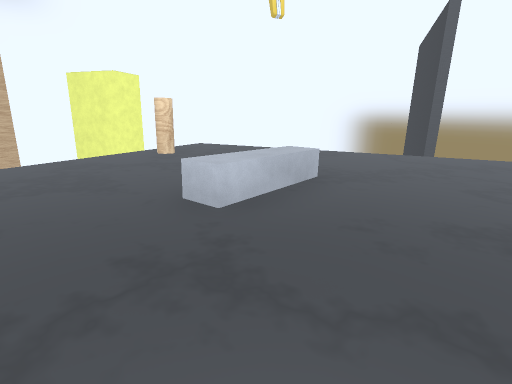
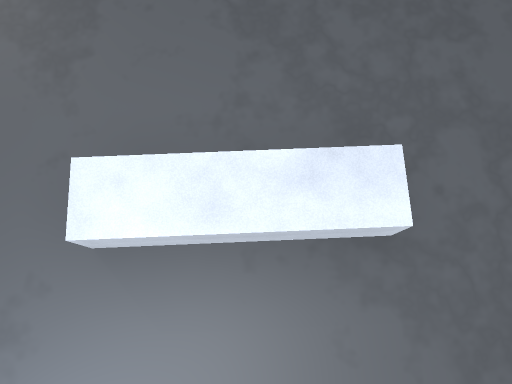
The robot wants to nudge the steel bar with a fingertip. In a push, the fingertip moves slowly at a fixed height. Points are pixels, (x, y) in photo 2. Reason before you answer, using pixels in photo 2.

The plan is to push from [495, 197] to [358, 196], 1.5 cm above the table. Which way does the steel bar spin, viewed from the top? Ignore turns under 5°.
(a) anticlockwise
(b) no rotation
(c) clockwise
Center of mass: [240, 198]
Looking along the push, its line passes 0.2 cm right of the center of mass.
That leaves almost no lever to turn it.
Answer: b
